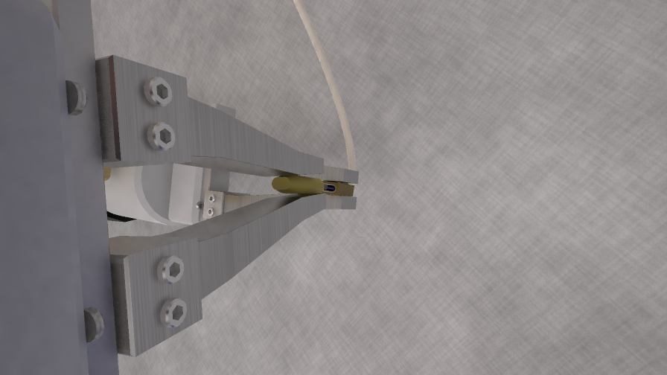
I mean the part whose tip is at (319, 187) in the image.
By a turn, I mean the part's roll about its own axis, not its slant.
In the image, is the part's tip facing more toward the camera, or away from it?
away
